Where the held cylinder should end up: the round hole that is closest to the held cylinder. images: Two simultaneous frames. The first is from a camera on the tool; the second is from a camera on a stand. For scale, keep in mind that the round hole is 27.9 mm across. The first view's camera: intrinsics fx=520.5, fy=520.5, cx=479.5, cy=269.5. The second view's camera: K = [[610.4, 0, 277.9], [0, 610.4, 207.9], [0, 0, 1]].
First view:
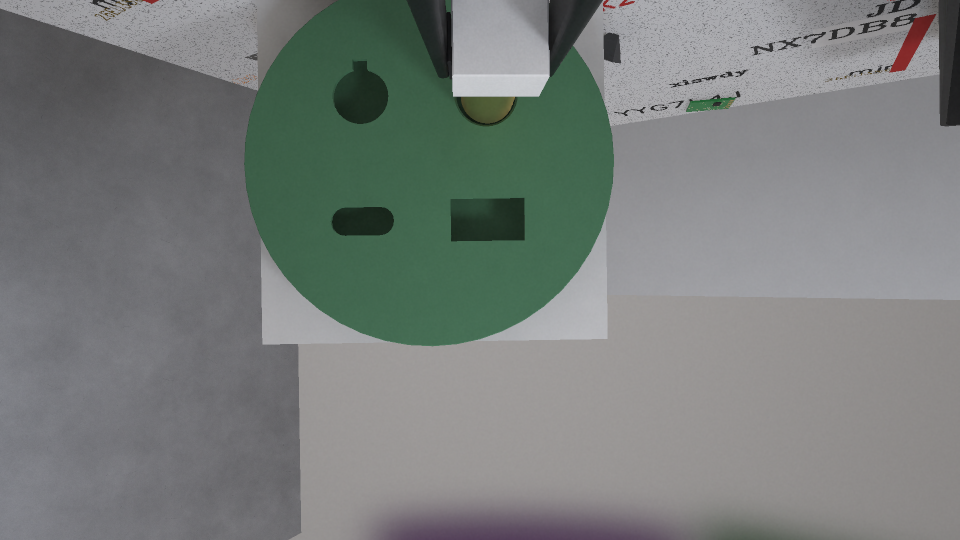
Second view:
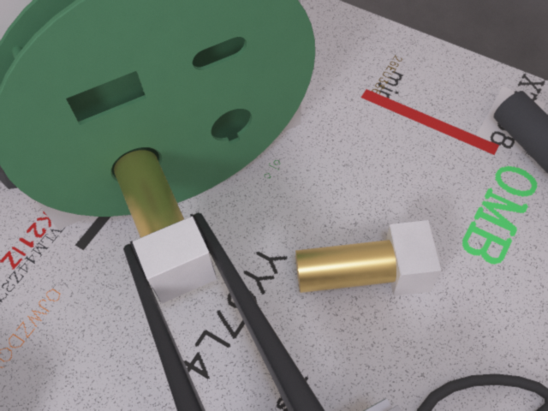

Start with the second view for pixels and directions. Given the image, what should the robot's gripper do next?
Swing the held cylinder's tail end 2 degrees away from the camera, pivoting on its tip. Move the held cylinder 1.3 mm away from the camera. Then slide it straight in.
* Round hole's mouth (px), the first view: (485,94)
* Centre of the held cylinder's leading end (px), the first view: (487,96)
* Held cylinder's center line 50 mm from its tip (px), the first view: (494,57)
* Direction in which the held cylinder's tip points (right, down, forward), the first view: [-0.04, -0.04, 1.00]
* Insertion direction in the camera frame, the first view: [-0.01, 0.00, 1.00]
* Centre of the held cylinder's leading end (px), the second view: (135,165)
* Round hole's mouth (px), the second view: (136,165)
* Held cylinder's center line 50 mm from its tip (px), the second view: (165,236)
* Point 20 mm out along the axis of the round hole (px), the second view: (149,192)
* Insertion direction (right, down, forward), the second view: [-0.45, -0.77, 0.45]
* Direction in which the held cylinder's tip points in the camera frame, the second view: [-0.42, -0.76, 0.48]
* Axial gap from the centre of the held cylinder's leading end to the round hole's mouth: 0.7 mm
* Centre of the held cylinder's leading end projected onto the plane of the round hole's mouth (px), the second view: (135,164)
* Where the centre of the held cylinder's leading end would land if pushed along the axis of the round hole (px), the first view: (487,97)
